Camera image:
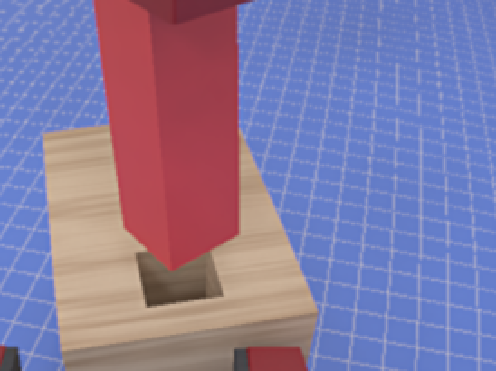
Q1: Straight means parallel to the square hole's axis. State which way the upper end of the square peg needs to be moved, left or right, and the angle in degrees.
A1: Right, 2.7 degrees
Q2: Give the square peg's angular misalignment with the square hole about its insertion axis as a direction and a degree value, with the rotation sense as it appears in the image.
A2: anticlockwise 25.6 deg
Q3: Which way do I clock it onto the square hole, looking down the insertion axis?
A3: Clockwise
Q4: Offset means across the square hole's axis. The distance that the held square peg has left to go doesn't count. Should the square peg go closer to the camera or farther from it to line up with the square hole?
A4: Farther
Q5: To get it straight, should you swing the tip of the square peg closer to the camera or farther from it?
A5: farther
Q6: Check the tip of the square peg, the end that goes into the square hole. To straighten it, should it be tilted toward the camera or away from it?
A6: Away from it
